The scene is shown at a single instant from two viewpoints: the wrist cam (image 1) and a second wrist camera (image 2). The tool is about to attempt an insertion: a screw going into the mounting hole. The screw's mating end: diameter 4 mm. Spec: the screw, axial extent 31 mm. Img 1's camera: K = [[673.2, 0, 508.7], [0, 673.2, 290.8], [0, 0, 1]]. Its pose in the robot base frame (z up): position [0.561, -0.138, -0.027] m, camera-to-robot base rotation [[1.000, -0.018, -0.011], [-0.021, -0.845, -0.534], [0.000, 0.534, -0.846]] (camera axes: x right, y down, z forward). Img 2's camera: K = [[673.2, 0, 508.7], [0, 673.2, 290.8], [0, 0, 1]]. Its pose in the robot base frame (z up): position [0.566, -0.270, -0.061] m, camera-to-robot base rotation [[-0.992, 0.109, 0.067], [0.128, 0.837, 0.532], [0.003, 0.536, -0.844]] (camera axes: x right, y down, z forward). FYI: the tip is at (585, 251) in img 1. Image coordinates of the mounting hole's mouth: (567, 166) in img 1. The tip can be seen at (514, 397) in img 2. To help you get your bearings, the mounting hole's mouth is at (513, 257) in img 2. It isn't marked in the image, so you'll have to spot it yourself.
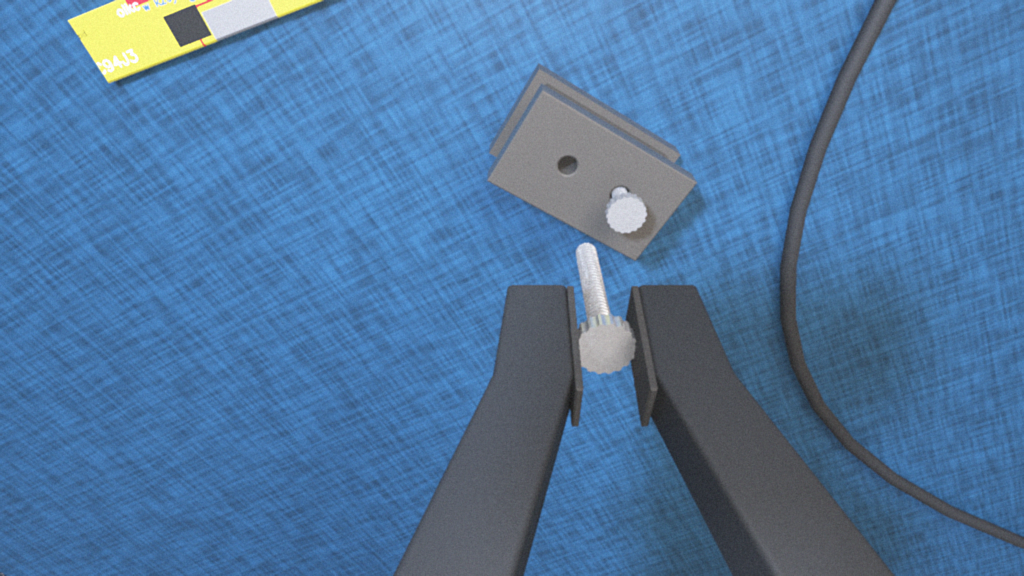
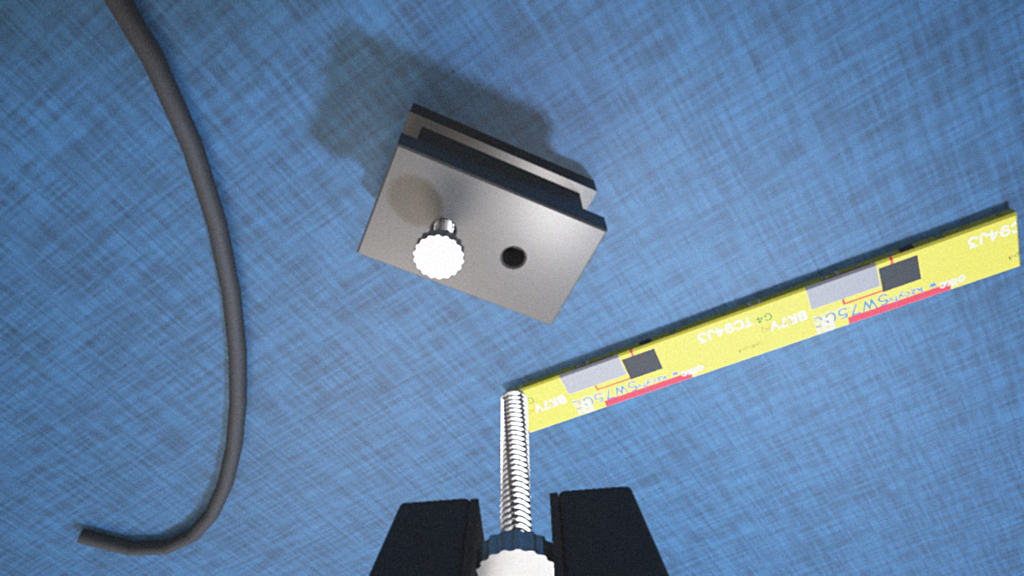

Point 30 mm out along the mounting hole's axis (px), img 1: (578, 220)
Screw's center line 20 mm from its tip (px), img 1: (597, 309)
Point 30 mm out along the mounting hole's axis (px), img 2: (514, 343)
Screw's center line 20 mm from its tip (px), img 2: (515, 500)
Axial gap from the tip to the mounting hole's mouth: 44 mm
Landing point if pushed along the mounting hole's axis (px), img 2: (512, 258)
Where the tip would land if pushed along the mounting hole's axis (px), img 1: (568, 165)
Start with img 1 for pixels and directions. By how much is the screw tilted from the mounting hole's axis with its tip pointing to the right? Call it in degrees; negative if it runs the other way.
0
